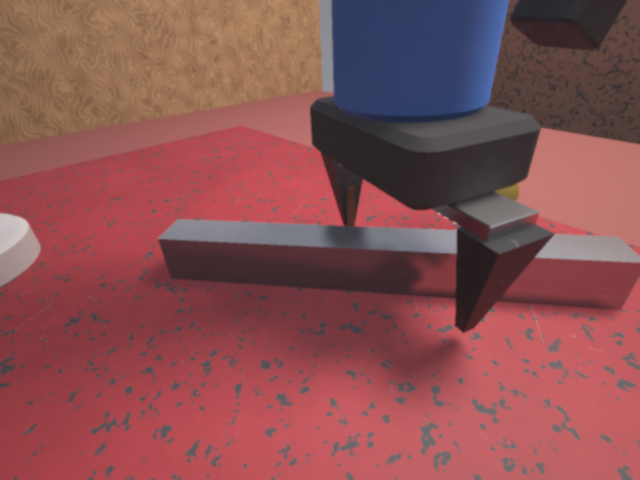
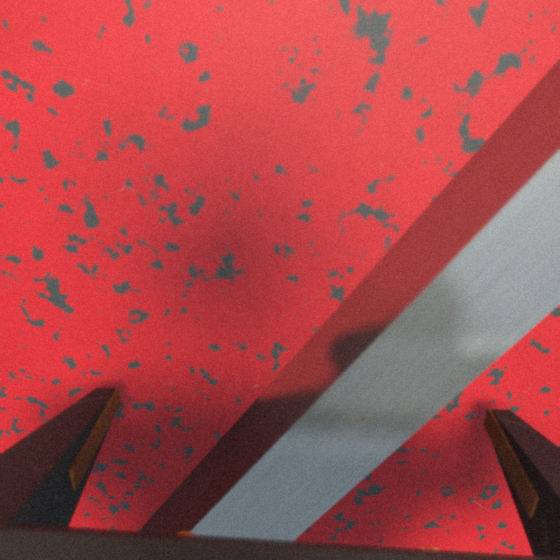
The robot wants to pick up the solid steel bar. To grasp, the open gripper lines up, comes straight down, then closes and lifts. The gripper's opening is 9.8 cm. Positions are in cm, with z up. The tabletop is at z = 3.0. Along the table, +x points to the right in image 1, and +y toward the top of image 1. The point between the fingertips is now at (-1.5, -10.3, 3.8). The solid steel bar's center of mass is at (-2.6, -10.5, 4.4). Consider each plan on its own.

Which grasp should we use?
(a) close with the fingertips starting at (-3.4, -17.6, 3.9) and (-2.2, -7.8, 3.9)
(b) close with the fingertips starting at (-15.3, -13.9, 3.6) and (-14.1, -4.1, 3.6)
(a)

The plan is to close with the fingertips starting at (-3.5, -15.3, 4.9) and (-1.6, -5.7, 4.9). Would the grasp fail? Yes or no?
No

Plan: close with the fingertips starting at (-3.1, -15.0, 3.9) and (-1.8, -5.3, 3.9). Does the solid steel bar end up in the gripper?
Yes.

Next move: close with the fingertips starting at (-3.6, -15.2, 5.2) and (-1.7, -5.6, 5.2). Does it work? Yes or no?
Yes

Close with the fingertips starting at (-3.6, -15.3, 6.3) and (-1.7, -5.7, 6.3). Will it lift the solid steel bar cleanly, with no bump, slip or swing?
No

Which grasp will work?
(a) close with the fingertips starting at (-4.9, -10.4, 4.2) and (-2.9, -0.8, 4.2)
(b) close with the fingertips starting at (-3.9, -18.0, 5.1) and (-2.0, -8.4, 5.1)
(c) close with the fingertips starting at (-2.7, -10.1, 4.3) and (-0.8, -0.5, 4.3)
(b)

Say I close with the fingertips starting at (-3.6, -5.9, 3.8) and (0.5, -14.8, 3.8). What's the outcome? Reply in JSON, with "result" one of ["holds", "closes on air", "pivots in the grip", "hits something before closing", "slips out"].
{"result": "pivots in the grip"}

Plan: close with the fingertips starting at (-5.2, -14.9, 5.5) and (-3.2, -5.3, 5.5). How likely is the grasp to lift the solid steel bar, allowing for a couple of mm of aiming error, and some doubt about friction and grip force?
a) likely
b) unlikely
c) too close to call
c

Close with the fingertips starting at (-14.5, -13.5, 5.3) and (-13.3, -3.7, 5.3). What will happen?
It swings in the fingers, since they grip too far from its center of mass.

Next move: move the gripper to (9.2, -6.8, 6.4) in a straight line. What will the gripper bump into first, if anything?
The solid steel bar

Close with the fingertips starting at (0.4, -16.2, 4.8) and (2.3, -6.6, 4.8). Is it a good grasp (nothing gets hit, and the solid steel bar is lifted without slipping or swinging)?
No
